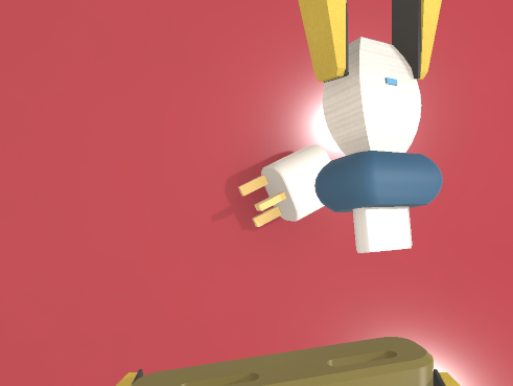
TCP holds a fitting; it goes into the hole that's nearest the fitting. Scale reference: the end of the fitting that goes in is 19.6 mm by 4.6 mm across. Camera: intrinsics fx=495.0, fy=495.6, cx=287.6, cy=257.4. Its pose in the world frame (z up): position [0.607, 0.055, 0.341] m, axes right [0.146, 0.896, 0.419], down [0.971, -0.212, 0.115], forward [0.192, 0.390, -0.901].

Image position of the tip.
(385, 250)
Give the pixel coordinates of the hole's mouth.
(362, 358)
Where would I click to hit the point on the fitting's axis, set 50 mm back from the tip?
(368, 66)
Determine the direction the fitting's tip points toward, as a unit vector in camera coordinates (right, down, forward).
[0.09, 1.00, 0.00]
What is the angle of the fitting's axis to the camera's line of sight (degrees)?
90°
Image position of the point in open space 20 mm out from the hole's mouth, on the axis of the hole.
(361, 286)
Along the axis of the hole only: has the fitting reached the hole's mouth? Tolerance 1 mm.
no
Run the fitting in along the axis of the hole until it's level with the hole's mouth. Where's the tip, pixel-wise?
(386, 348)
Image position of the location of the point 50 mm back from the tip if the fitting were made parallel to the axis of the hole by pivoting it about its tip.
(383, 54)
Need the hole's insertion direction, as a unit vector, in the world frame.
[1.00, -0.09, -0.04]
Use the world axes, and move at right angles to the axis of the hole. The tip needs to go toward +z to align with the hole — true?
yes
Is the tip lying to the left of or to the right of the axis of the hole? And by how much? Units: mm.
right, 6 mm
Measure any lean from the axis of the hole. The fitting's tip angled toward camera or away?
toward
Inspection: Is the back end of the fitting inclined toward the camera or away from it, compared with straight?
The back end is inclined 10° away from the camera.
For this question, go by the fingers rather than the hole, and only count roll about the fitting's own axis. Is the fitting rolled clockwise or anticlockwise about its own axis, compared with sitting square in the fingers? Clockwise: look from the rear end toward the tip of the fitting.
anticlockwise
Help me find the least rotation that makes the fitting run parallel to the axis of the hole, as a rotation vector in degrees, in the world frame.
[1, 11, 2]
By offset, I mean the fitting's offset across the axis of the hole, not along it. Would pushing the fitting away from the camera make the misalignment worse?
Yes
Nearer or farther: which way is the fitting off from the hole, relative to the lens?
Farther
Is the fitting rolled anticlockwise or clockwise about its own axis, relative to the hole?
anticlockwise
